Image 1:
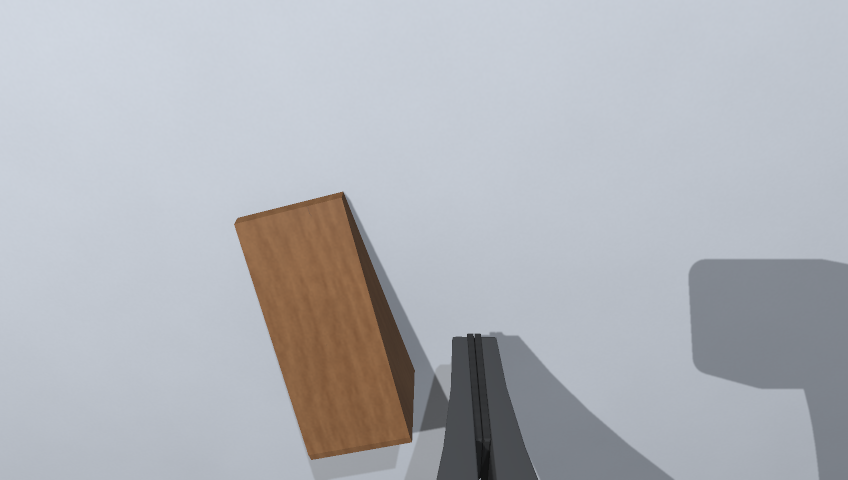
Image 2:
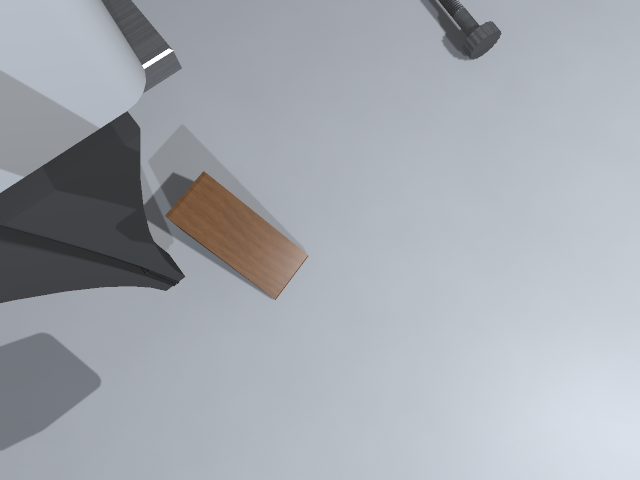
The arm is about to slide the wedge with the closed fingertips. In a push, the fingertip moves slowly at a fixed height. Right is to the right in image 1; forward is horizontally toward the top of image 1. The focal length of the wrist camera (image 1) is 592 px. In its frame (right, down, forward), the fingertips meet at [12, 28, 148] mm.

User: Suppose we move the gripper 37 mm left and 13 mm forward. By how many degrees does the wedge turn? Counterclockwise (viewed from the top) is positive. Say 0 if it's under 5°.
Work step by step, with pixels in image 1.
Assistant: The push goes from [472, 353] to [318, 312].
In image 1, it goes mostly left.
The center of mass is at [339, 344]. Projected to the push's height, it's at [337, 355].
The push's line passes above the center of mass.
Pushing left, above the center of mass, turns it counterclockwise.
Answer: 26

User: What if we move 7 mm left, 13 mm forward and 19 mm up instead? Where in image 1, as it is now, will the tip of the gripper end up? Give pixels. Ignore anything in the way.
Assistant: [449, 371]
